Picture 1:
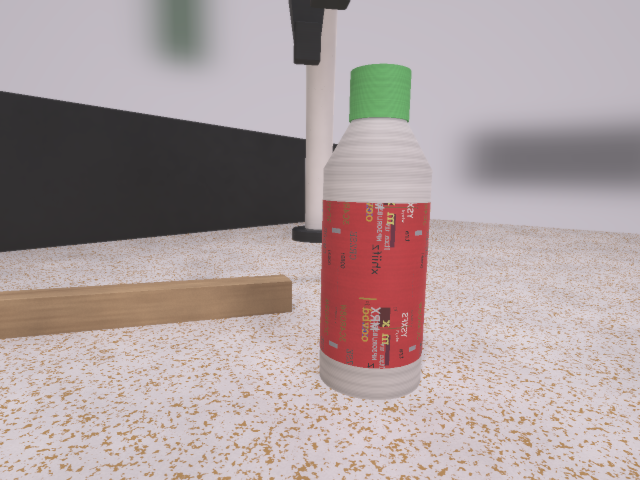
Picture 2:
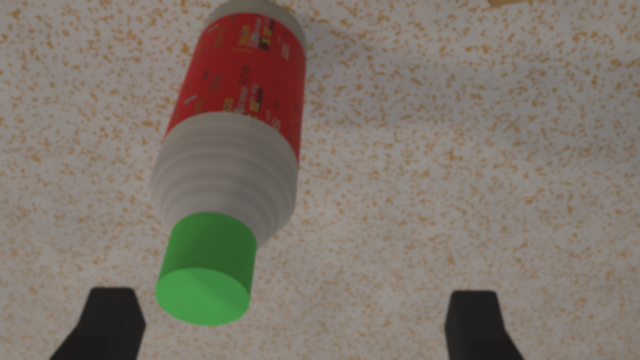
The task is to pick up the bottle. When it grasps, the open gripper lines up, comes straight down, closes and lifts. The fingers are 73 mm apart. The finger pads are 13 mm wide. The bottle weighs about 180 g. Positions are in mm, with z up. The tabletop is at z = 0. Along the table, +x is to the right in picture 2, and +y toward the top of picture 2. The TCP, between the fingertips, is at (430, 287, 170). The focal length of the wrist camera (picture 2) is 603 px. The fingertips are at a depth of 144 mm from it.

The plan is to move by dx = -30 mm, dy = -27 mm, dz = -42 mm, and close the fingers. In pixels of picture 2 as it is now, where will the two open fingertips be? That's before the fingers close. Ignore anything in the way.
(95, 246) and (321, 248)

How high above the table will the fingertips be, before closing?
128 mm

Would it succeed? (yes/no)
yes
